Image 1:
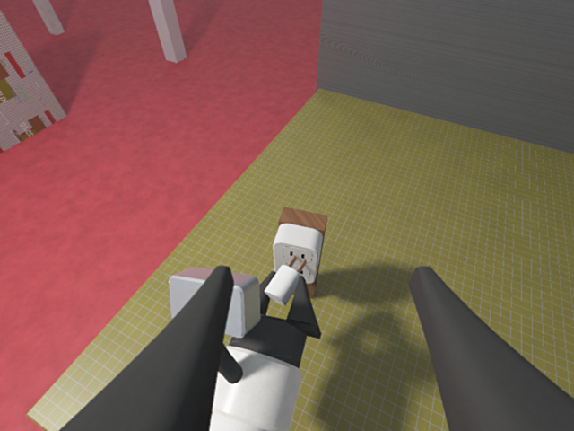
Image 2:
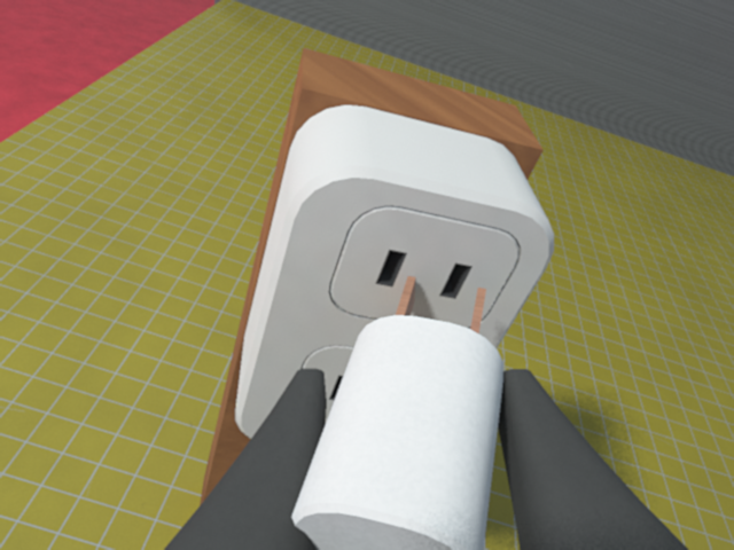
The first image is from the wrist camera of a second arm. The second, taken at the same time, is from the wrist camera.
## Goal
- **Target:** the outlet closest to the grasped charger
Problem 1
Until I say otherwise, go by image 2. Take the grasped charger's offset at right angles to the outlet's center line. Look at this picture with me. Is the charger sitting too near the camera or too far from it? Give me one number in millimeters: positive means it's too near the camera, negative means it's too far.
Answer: -3.6 mm

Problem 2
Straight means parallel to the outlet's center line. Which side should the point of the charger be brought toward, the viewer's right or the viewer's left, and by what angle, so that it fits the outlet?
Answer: The viewer's left, 18.5°

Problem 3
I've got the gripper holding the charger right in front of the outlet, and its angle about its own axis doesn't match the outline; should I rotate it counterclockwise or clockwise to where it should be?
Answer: Rotate it 17.0° clockwise.

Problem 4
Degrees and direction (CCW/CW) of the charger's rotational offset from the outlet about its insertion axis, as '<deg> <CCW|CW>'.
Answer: 17.0 CCW

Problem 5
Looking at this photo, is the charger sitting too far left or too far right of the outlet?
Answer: It's sitting too far right.
